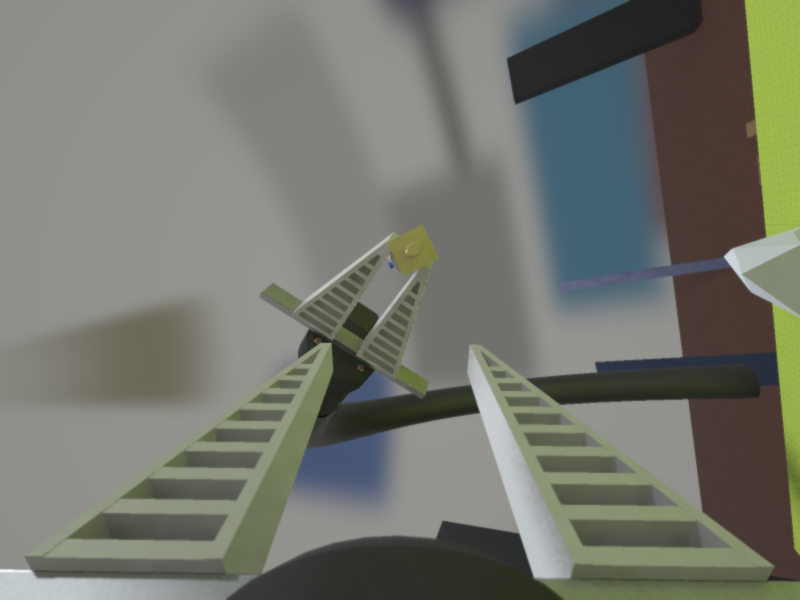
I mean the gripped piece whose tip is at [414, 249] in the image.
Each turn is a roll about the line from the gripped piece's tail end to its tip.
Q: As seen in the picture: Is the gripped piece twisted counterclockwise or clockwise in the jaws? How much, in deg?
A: clockwise, 29°
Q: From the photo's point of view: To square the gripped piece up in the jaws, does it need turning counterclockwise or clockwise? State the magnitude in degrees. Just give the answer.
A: counterclockwise, 29°
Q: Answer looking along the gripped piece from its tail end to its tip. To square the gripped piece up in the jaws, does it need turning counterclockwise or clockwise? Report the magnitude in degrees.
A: clockwise, 29°
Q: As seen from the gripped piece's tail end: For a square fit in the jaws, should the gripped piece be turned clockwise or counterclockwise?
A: clockwise
